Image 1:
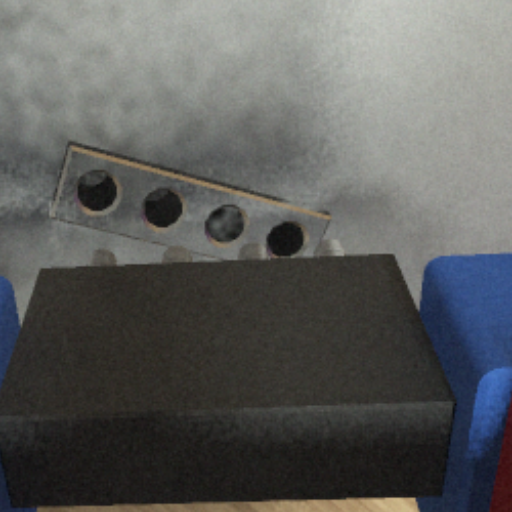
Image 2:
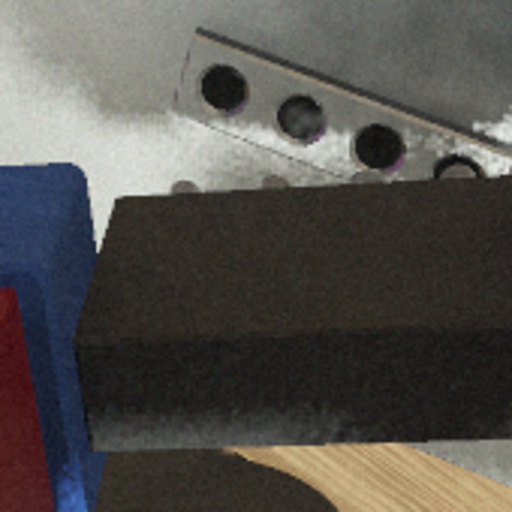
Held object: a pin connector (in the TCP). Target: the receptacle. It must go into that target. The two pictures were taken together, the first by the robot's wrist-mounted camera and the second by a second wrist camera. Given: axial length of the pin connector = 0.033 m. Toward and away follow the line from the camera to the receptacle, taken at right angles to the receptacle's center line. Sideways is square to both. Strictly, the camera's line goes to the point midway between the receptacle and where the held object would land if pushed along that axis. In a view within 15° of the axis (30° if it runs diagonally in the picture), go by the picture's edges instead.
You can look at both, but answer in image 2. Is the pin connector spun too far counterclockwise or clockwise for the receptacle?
Counterclockwise
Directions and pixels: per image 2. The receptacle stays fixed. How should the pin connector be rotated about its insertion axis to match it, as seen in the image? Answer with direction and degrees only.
clockwise 22 degrees
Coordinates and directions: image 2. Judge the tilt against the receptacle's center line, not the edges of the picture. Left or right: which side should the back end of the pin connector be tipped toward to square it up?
Left
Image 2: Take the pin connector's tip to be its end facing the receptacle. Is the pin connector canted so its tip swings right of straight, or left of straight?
Left
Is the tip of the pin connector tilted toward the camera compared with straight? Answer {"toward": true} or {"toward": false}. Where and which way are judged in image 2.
{"toward": false}
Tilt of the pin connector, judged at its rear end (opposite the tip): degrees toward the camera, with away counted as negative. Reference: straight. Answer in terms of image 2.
6°
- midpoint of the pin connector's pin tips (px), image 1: (214, 257)
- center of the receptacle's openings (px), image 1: (195, 218)
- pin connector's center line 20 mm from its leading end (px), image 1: (218, 363)
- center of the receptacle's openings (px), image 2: (338, 135)
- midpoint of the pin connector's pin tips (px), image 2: (319, 188)
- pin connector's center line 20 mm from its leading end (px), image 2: (324, 297)
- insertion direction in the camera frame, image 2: [0.28, -0.50, 0.82]
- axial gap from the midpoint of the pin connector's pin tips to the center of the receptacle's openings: 11.4 mm
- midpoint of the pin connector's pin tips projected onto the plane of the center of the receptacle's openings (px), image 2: (340, 135)
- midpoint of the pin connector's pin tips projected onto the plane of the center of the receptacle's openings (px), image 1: (194, 218)
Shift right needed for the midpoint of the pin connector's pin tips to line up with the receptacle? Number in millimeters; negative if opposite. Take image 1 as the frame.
0.1
